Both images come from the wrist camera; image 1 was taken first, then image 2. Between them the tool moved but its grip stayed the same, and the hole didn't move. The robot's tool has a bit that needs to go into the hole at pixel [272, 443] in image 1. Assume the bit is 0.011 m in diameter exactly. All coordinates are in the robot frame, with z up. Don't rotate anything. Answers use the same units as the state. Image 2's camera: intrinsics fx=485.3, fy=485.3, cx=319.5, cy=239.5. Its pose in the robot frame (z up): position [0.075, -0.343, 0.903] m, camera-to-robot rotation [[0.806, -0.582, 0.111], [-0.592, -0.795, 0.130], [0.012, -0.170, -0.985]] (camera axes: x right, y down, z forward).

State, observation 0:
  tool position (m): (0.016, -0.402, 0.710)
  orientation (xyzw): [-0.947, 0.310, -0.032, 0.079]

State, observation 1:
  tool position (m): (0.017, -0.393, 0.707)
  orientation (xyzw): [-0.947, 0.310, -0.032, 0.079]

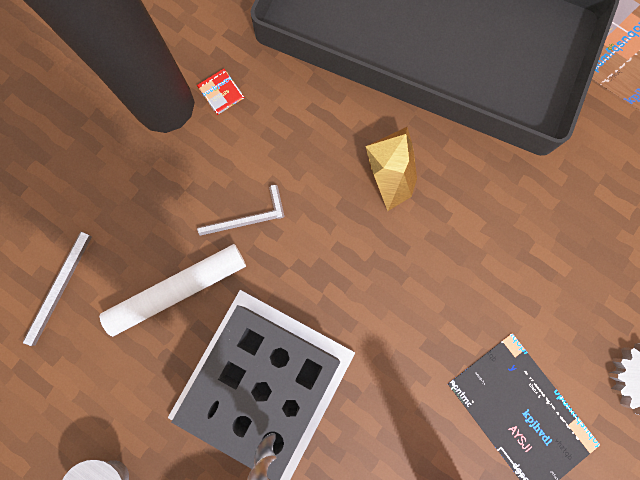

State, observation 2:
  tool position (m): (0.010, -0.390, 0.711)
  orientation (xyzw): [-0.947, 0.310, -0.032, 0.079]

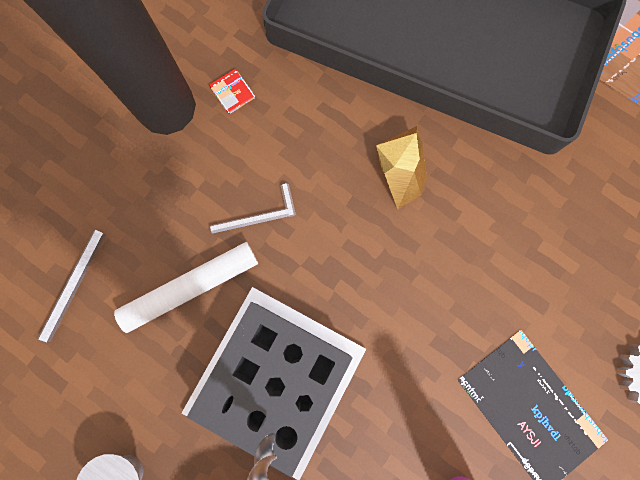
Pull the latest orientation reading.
[-0.947, 0.310, -0.032, 0.079]
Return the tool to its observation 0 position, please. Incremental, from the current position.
(0.006, -0.012, -0.001)
